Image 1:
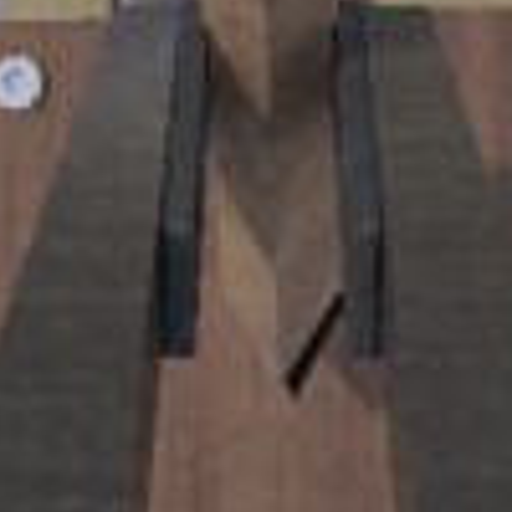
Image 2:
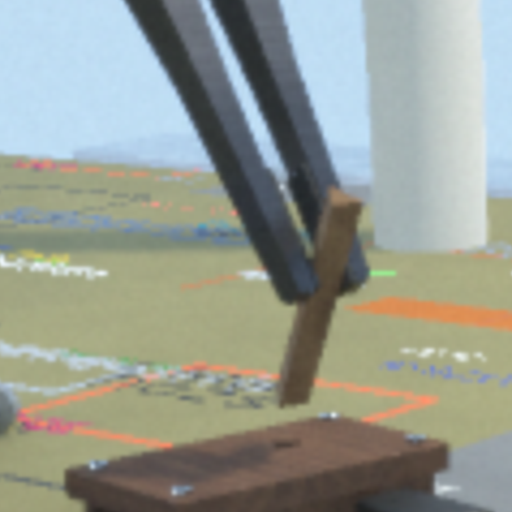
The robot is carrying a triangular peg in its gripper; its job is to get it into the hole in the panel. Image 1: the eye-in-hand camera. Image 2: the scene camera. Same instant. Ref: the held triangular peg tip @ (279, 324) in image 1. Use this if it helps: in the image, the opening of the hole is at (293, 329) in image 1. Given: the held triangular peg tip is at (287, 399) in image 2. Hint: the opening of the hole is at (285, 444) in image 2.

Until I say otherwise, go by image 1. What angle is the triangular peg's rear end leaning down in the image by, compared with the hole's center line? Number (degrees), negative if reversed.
-25
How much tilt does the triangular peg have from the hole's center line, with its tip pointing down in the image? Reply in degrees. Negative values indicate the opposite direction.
25
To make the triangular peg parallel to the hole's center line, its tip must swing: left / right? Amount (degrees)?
left, 1°
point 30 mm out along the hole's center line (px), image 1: (294, 310)
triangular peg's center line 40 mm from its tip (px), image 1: (268, 24)
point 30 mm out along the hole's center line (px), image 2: (280, 316)
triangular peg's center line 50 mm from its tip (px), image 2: (338, 212)
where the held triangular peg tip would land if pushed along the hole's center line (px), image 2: (289, 443)
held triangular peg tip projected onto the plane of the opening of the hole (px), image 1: (279, 329)
